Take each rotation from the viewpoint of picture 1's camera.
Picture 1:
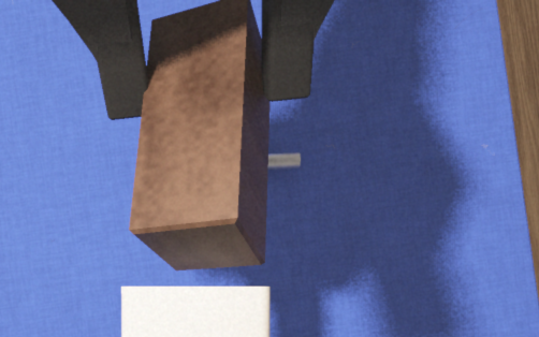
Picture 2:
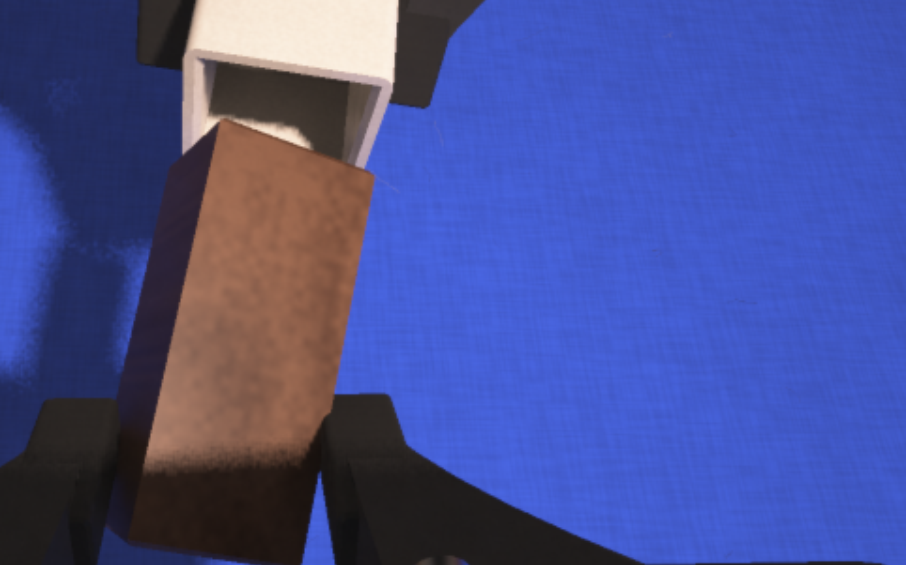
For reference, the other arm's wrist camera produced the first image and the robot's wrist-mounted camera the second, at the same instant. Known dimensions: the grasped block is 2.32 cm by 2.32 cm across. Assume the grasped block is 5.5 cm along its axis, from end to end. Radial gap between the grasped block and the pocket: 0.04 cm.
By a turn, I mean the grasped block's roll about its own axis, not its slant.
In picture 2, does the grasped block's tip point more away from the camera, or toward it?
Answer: away
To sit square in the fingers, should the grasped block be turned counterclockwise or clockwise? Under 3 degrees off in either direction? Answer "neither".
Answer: clockwise
